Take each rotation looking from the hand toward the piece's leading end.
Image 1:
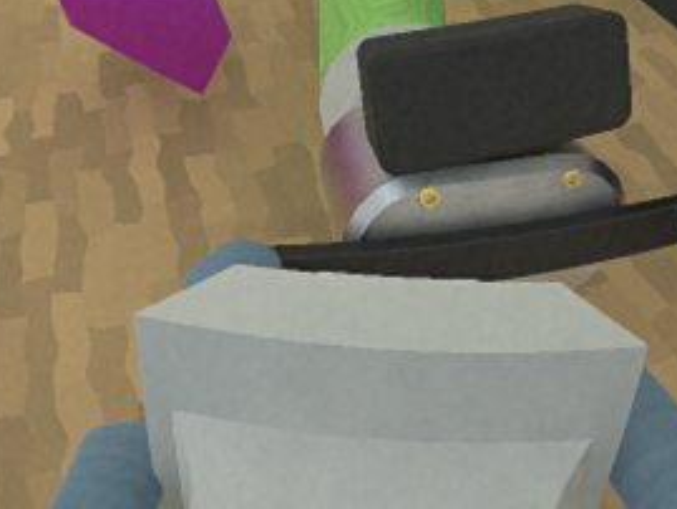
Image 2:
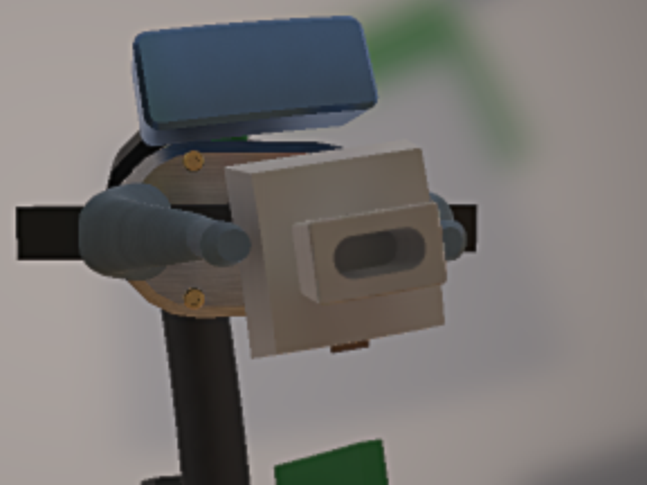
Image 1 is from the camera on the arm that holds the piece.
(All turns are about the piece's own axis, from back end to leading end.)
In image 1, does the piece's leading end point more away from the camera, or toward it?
away

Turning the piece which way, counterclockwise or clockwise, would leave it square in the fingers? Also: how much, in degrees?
counterclockwise, 8.0°

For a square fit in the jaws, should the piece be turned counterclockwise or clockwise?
counterclockwise
